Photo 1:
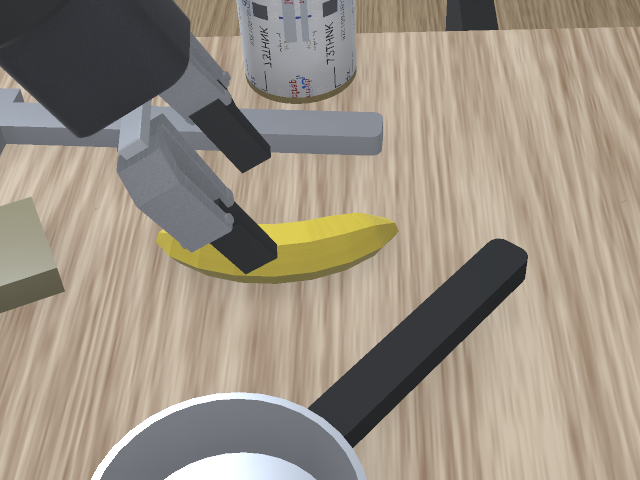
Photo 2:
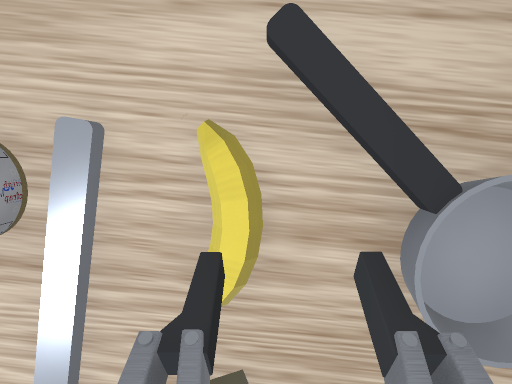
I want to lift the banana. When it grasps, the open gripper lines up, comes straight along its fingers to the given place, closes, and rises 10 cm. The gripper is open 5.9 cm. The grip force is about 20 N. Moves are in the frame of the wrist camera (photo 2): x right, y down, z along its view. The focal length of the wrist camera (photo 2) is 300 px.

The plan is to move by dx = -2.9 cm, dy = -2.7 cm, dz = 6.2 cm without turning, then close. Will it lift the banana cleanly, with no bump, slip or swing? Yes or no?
Yes

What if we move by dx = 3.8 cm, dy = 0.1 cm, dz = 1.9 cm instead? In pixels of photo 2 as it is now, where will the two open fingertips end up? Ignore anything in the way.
(301, 258) and (418, 258)

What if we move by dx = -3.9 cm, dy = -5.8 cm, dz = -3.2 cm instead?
(97, 118) and (271, 115)

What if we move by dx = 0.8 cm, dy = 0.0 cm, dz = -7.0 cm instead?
(227, 343) and (508, 345)
